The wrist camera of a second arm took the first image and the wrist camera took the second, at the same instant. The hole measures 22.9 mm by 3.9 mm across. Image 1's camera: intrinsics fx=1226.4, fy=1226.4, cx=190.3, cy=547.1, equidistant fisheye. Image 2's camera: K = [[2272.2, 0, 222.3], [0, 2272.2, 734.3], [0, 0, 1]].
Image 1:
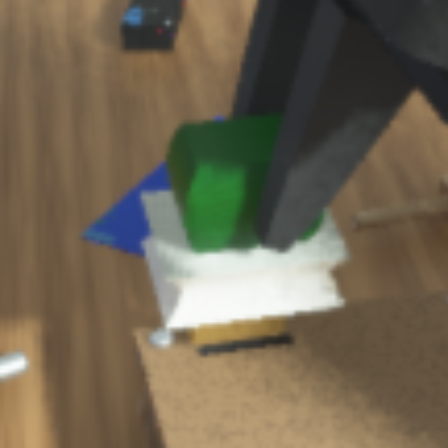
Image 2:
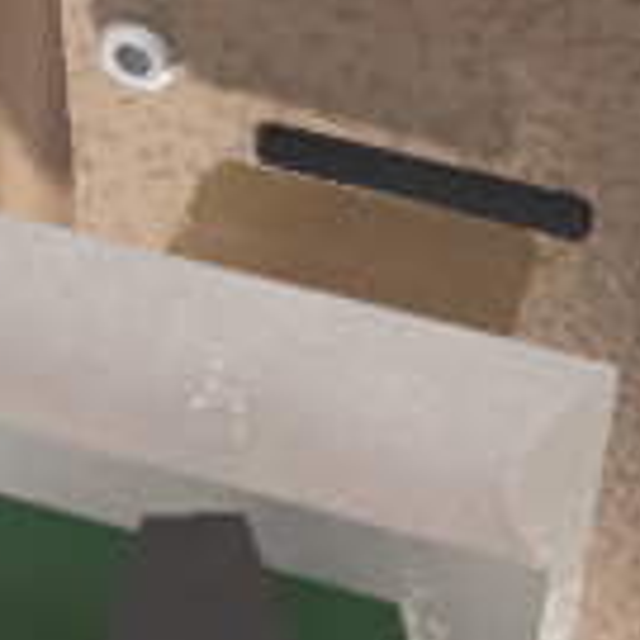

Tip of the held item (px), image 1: (237, 333)
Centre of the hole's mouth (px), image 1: (245, 344)
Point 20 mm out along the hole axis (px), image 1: (246, 275)
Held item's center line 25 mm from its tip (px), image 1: (241, 251)
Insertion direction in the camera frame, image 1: [0.02, 0.66, 0.75]
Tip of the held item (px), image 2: (372, 212)
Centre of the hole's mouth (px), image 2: (420, 180)
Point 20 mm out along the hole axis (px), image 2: (320, 398)
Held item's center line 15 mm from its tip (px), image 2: (297, 391)
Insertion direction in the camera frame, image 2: [0.35, -0.78, 0.52]
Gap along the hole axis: 4 mm
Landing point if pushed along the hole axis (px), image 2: (390, 174)
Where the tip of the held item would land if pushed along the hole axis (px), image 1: (237, 346)
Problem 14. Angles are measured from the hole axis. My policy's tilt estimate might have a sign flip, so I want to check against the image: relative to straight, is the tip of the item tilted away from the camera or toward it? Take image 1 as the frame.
The tip is tilted away from the camera.
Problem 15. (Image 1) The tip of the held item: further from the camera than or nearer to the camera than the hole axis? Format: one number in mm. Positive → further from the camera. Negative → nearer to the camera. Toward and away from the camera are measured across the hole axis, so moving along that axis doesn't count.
-1
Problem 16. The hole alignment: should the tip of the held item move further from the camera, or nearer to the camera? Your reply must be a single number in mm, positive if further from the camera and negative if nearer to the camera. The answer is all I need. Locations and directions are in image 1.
1
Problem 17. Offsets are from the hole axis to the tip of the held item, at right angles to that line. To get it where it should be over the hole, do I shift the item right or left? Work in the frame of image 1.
right
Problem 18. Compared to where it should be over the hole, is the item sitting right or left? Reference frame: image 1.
left
